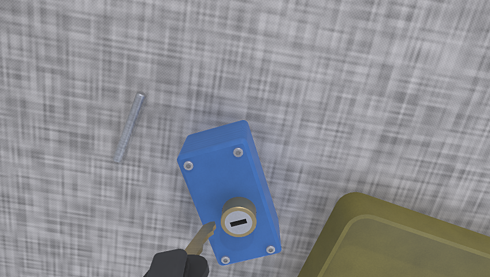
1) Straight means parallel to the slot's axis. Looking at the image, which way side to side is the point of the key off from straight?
Right

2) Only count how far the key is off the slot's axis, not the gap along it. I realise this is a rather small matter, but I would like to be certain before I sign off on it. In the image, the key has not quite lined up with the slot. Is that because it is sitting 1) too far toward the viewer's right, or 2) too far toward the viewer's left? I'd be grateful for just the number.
2

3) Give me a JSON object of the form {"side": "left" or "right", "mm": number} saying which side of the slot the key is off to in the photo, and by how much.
{"side": "left", "mm": 12.4}
